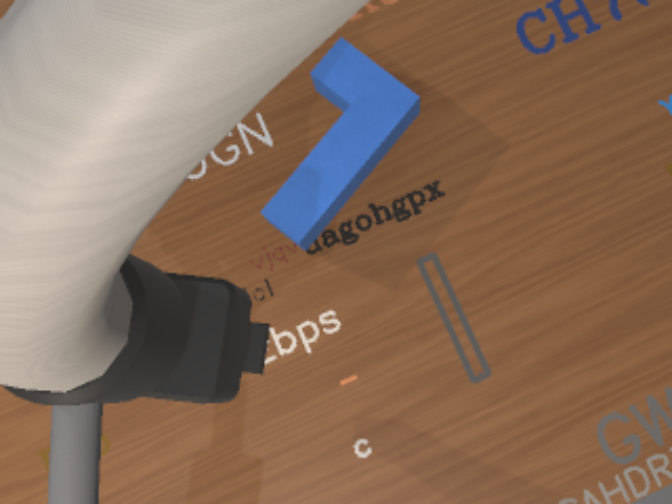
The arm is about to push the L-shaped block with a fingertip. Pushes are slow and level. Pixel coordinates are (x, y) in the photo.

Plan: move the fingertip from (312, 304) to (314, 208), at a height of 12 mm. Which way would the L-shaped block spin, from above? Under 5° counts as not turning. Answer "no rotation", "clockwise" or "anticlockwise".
clockwise
